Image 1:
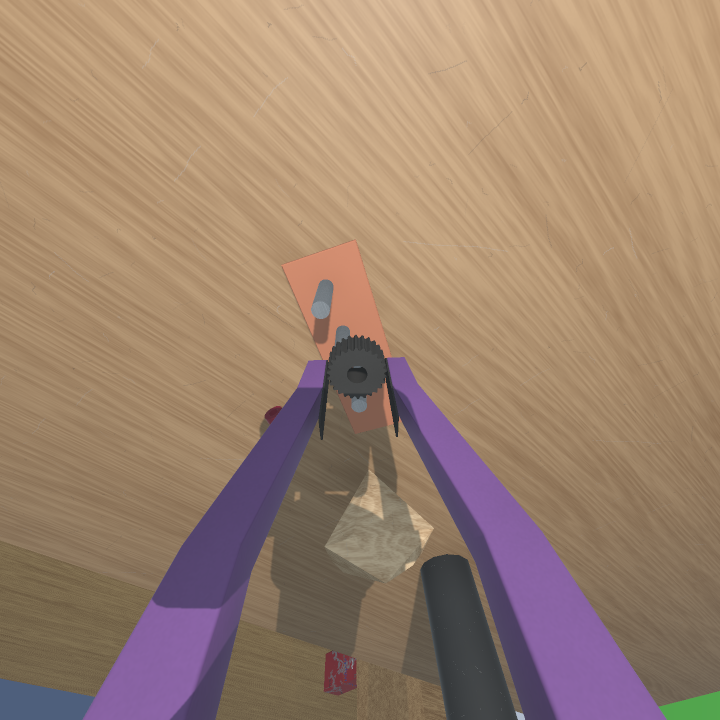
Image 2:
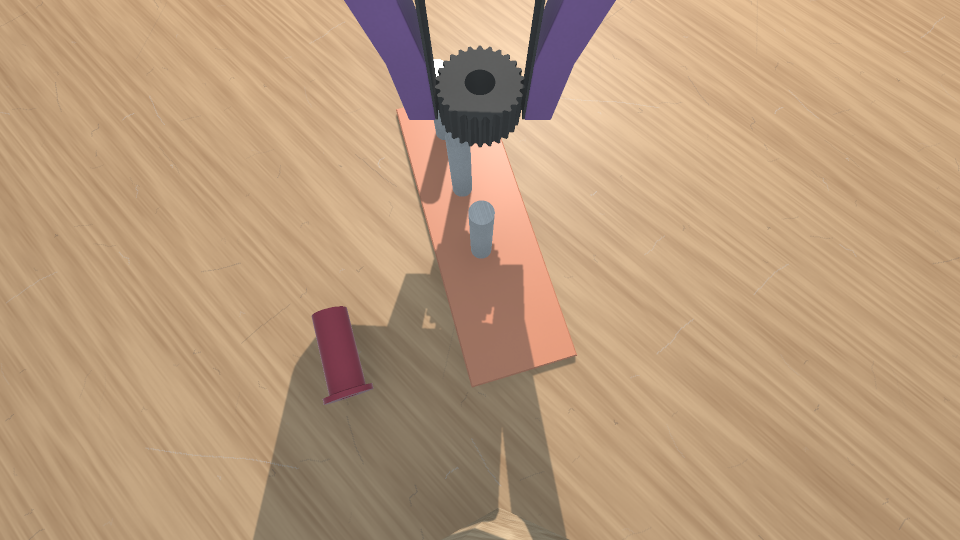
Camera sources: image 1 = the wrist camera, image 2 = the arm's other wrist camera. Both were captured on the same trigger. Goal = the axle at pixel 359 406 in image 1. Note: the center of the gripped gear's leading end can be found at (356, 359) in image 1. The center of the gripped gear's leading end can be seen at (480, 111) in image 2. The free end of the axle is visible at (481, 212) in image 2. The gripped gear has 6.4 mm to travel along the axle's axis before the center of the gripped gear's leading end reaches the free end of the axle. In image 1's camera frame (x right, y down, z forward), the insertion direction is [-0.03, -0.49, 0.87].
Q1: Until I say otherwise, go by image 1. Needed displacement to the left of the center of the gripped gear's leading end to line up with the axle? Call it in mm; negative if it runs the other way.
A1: -0.4
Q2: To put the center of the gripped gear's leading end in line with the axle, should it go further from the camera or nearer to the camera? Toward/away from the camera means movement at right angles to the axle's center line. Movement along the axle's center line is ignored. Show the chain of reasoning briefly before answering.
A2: Image 1: leading end at (356, 359), axle at (359, 406)
Image 2: leading end at (480, 111), axle at (481, 212)
Let g be the gap along the axis, d the offset away from image 1's camera, and s the offset to the right in image 1
s ≈ -0.4 mm
In image 1 it looks -21.9 mm out along the axis: 0.62 g + 0.79 d = -21.9
In image 2 it looks 32.7 mm out along the axis: 0.4 g - 0.92 d + 0.01 s = 32.7
Solving: g = 6.4 mm, d = -32.8 mm
Answer: Further
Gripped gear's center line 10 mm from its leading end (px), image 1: (357, 370)
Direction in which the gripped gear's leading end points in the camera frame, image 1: [-0.03, -0.49, 0.87]
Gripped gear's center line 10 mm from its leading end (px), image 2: (480, 90)
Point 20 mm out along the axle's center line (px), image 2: (481, 182)
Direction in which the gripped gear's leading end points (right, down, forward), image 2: [0.00, 0.26, 0.97]
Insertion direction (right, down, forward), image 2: [0.00, 0.26, 0.97]
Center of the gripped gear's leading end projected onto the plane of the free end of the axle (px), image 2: (480, 124)
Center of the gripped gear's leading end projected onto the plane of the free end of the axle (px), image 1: (356, 353)
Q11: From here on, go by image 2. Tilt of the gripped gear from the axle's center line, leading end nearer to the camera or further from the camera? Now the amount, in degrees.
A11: 0°
